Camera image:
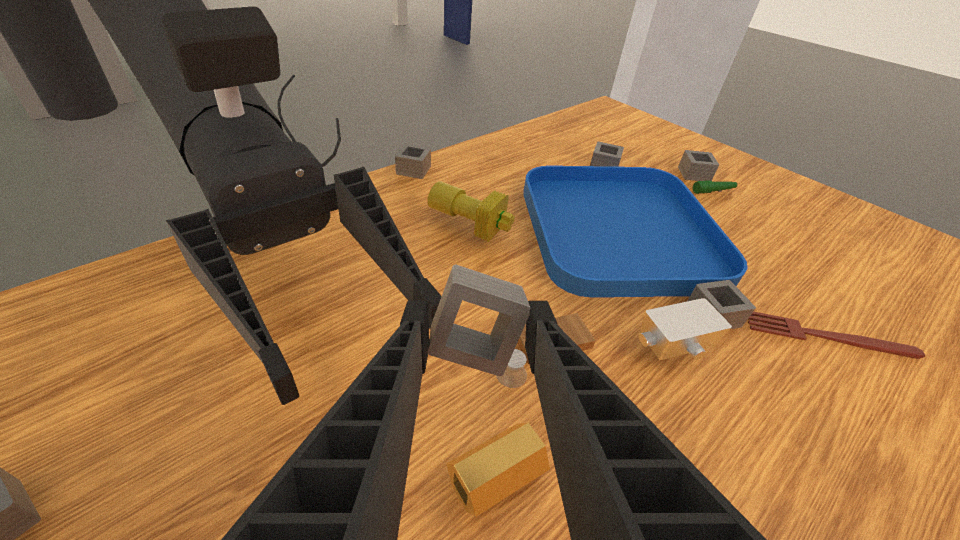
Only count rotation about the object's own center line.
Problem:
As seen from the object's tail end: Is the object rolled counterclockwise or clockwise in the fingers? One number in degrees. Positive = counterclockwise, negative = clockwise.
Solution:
-20

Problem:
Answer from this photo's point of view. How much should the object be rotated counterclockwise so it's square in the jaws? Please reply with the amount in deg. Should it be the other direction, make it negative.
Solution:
20

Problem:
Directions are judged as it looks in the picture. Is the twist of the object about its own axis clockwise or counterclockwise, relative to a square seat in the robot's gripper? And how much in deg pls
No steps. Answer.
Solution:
clockwise, 20°

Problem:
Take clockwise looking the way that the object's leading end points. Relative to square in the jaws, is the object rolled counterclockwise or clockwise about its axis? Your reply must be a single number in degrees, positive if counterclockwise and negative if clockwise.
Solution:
-20
